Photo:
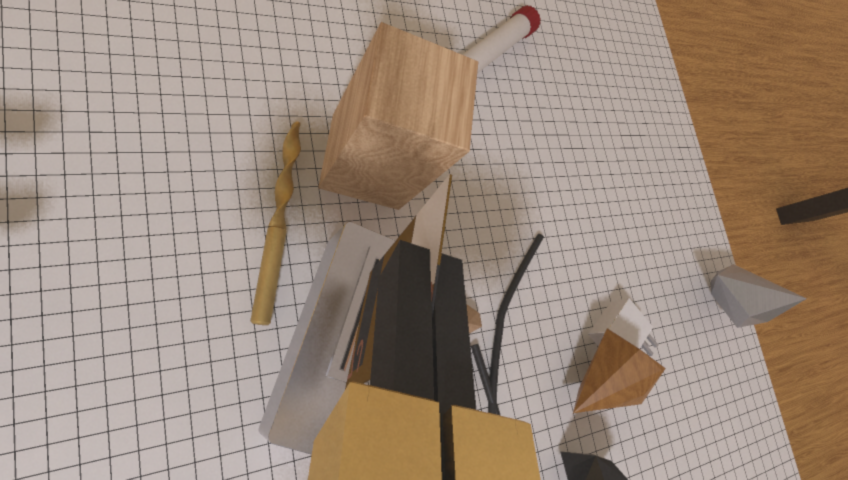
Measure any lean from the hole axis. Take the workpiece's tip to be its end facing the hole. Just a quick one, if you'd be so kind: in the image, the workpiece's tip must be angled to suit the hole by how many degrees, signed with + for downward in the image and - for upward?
-10°
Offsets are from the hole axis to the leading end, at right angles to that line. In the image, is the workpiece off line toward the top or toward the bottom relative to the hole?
Toward the bottom
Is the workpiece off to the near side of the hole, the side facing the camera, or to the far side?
near
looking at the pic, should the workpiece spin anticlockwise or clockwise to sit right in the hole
clockwise
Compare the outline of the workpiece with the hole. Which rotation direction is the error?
Counterclockwise
